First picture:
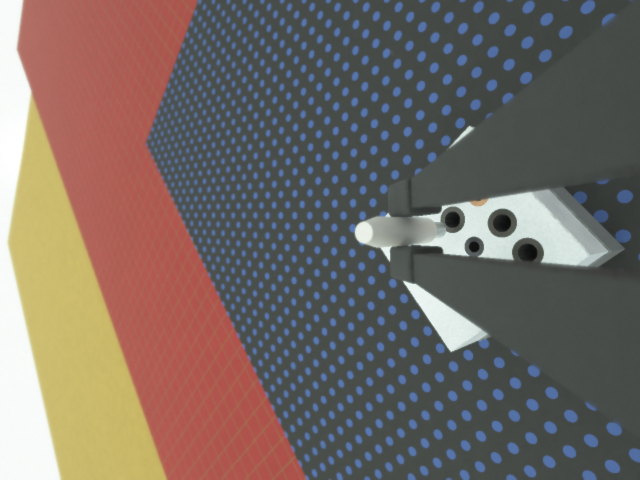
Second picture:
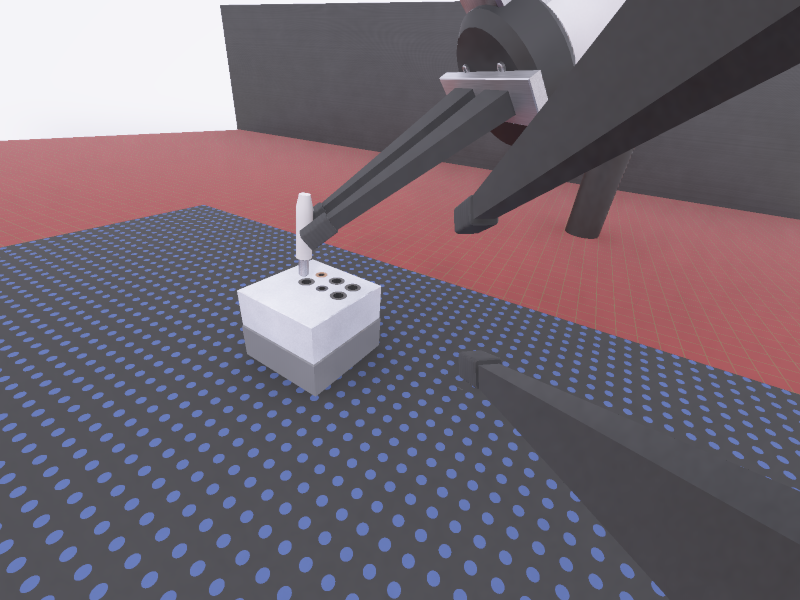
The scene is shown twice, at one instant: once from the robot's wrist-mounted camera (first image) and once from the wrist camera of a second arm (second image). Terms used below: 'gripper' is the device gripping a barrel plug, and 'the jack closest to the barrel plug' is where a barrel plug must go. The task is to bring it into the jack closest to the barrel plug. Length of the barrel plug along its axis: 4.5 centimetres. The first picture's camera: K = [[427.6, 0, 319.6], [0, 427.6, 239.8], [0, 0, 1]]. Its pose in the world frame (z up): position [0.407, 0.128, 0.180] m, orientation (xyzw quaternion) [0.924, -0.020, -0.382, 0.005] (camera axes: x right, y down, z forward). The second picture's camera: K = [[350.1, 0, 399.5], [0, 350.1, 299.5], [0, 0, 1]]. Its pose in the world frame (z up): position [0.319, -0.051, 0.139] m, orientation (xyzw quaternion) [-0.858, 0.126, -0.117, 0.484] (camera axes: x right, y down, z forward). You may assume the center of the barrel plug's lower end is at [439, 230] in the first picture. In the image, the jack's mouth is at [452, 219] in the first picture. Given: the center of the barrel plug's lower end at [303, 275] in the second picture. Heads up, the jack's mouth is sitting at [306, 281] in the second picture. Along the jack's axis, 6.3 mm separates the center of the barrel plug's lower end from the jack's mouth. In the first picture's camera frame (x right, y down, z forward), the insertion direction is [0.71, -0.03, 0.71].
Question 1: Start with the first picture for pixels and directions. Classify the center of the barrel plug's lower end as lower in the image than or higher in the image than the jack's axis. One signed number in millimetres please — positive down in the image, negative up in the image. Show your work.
Tip at [439, 230], jack at [452, 219]
Gap along the axis ≈ 6.3 mm
Pushed straight in, it lands at [448, 229]
Its miss has a component of 10.1 px down in the image
Scale that way ≈ 2.85 px/mm
Offset = 10.1 / 2.85 = 3.5 mm
Answer: 3.5
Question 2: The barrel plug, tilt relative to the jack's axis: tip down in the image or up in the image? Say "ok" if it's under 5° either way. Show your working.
Tip at [439, 230]
30 mm back along its center line: [393, 231]
If it were straight, that would be at [387, 230]
The difference has a component of 0.7 px down in the image
At about 3.44 px/mm, that's 0.7 / 3.44 = 0.2 mm
Its back end leans asin(0.2 / 30) = 0° that way
Answer: ok
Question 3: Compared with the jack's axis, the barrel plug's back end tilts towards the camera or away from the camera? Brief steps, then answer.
Tip at [439, 230]
30 mm back along its center line: [393, 231]
If it were straight, that would be at [387, 230]
The difference has a component of 6.0 px towards the camera
At about 2.84 px/mm, that's 6.0 / 2.84 = 2.1 mm
Its back end leans asin(2.1 / 30) = 4° that way, so its tip points away from the camera
Answer: towards
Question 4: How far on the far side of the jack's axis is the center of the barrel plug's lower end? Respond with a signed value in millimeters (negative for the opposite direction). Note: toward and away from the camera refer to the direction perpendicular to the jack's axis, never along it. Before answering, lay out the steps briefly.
The first picture: tip at [439, 230], jack at [452, 219]
The second picture: tip at [303, 275], jack at [306, 281]
Let g be the gap along the axis, d the offset away from the first picture's camera, and s the offset downward in the first picture
s ≈ 3.6 mm
In the first picture it looks 4.1 mm out along the axis: 0.47 g + 0.89 d - 0.02 s = 4.1
In the second picture it looks 3.9 mm out along the axis: 0.89 g - 0.01 d - 0.46 s = 3.9
Solving: g = 6.3 mm, d = 1.4 mm
Answer: 1.4
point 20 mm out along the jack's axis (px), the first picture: [421, 219]
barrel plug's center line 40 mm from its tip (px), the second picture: [304, 204]
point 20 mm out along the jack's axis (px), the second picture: [304, 249]
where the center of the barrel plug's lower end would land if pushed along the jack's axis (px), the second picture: [304, 284]
